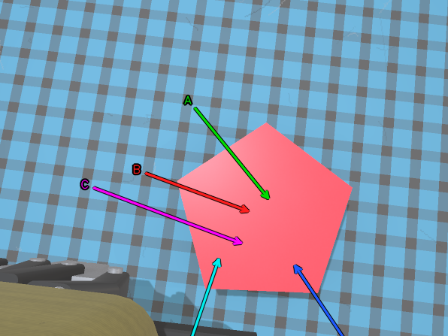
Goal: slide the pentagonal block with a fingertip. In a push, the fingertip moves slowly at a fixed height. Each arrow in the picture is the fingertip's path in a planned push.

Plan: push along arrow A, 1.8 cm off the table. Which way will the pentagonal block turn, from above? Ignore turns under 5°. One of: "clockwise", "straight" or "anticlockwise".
clockwise
